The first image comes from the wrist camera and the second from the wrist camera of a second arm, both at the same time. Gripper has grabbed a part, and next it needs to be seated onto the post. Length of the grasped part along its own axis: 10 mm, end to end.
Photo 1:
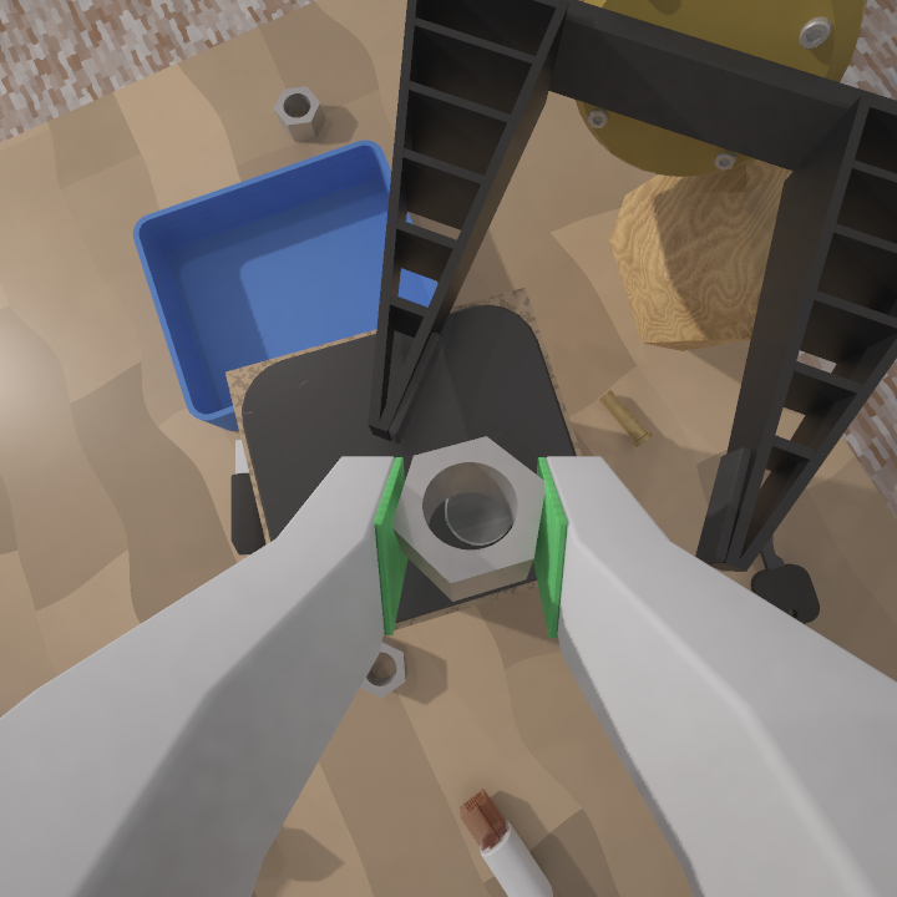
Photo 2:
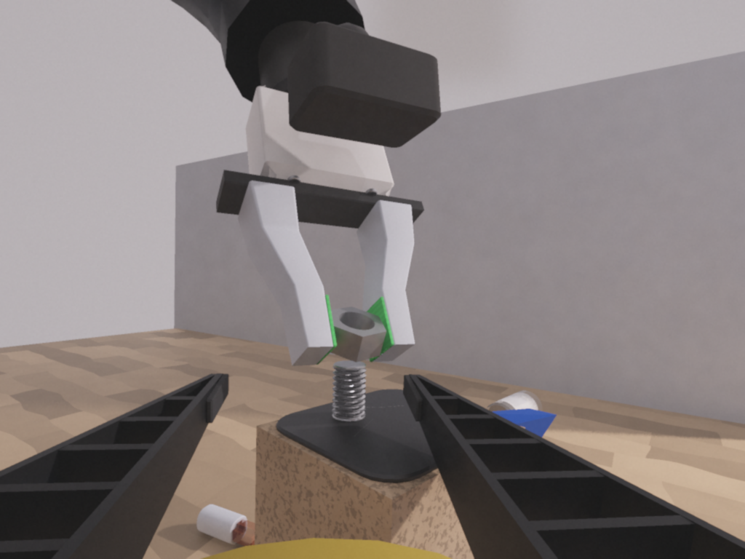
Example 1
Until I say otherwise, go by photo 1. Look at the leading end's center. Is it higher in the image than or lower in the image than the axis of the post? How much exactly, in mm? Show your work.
Leading end at [470, 530], post at [479, 510]
Gap along the axis ≈ 5.8 mm
Pushed straight on, it lands at [468, 529]
Its miss has a component of 19.6 px toward the bottom of the picture
Scale that way ≈ 6.06 px/mm
Offset = 19.6 / 6.06 = 3.2 mm
So: Lower, 3.2 mm
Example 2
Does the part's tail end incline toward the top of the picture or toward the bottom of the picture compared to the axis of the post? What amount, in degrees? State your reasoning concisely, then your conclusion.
Leading end at [470, 530]
10 mm back along its center line: [469, 504]
If it were straight, that would be at [472, 532]
The difference has a component of 28.3 px toward the top of the picture
At about 7.47 px/mm, that's 28.3 / 7.47 = 3.8 mm
Its tail end leans asin(3.8 / 10) = 22° that way, so its leading end points toward the bottom of the picture
So: Up, 22°
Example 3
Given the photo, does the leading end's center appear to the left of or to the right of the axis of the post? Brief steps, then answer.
Leading end at [470, 530], post at [479, 510]
Gap along the axis ≈ 5.8 mm
Pushed straight on, it lands at [468, 529]
Its miss has a component of 10.8 px to the left
Scale that way ≈ 6.0 px/mm
Offset = 10.8 / 6.0 = 1.8 mm
So: Left
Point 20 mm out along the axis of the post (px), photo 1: [488, 508]
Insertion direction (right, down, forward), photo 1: [0.00, 0.14, 0.99]
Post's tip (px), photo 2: [349, 363]
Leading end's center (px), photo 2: [350, 345]
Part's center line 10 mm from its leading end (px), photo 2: [356, 321]
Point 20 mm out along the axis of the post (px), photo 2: [350, 307]
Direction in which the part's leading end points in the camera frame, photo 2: [-0.23, 0.91, 0.34]
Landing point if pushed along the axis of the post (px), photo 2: [350, 361]
